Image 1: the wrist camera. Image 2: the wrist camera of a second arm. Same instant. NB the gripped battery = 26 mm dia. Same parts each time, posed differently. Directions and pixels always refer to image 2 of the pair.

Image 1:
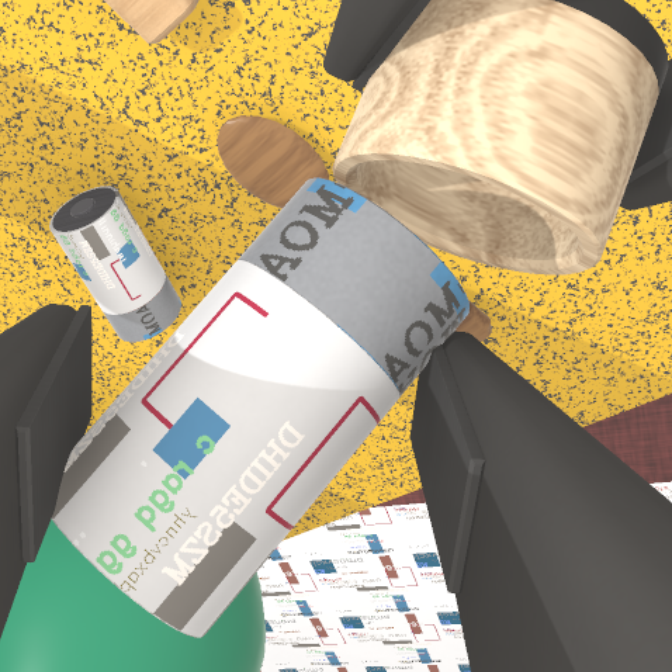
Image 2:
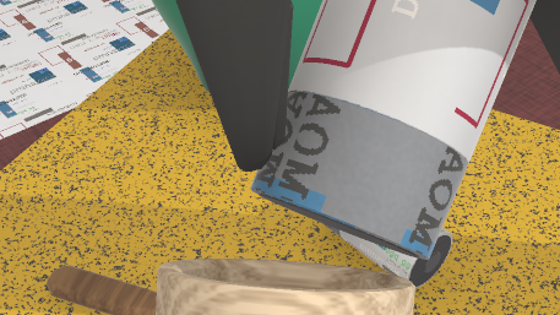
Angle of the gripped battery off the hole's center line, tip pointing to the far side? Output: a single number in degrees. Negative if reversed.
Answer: -4
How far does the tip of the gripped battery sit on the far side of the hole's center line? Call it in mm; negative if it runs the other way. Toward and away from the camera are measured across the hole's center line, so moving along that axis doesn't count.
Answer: 3
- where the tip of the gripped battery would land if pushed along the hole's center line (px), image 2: x=334, y=273
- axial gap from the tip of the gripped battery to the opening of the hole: 6 mm

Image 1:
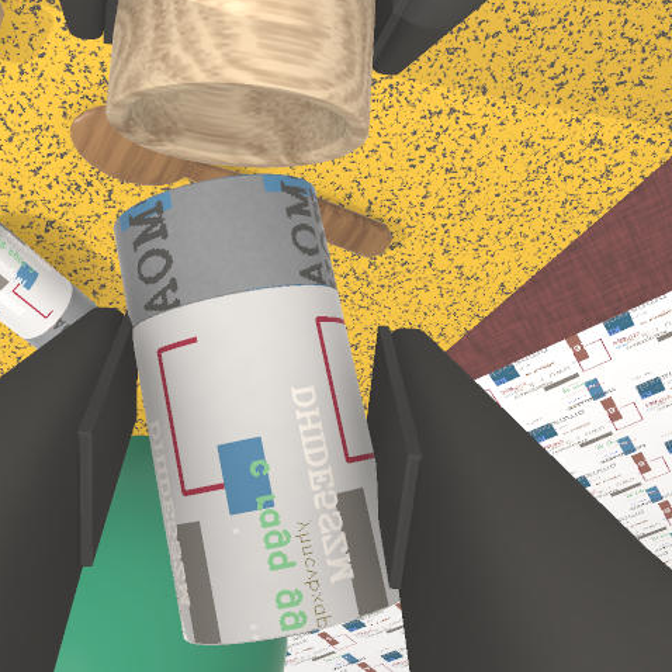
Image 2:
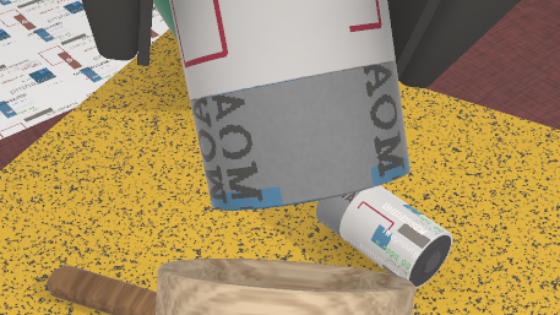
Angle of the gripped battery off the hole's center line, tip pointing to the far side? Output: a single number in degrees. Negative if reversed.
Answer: 6
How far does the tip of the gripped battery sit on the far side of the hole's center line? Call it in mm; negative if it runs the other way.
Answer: -1
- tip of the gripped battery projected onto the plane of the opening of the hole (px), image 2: x=304, y=275
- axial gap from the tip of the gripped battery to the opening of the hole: 11 mm

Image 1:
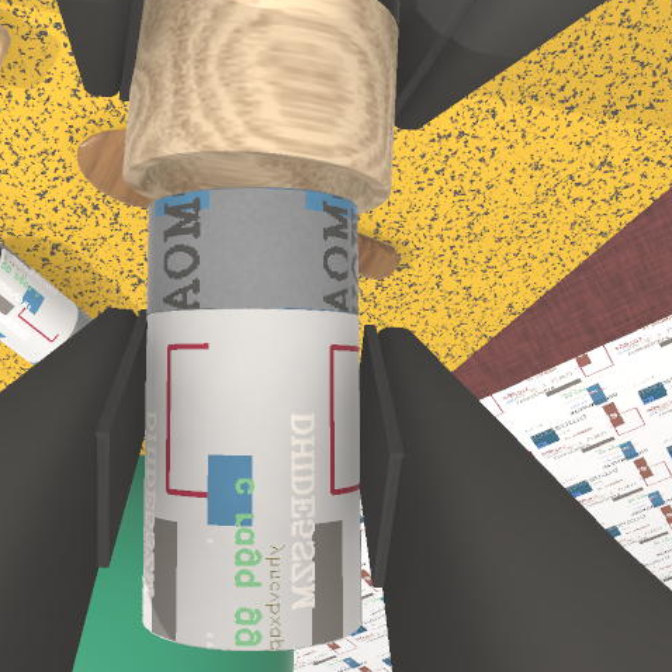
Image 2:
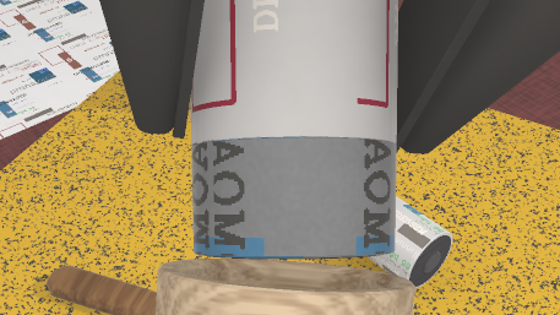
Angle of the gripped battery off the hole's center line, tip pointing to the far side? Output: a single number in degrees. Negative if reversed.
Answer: -2
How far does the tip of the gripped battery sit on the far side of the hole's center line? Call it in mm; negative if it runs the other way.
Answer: -3
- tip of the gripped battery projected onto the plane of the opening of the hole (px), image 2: x=292, y=275
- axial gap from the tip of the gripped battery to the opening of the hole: 3 mm

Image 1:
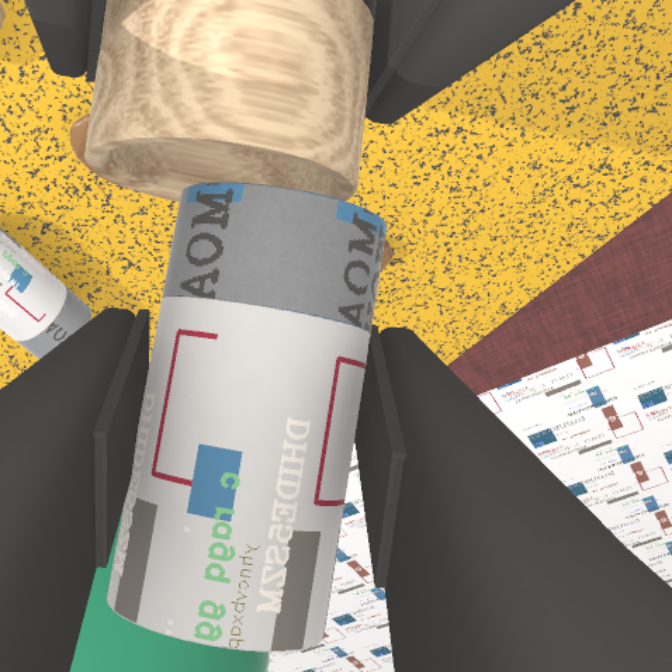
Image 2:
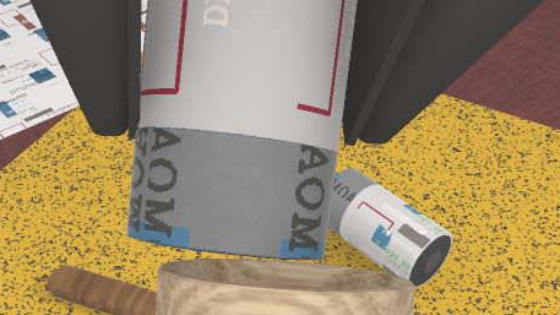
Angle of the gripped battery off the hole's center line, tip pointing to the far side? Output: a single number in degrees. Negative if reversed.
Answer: -2
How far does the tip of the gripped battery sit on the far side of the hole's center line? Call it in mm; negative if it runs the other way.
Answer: -1
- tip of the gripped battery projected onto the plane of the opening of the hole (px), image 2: x=225, y=270
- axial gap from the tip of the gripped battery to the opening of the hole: 3 mm
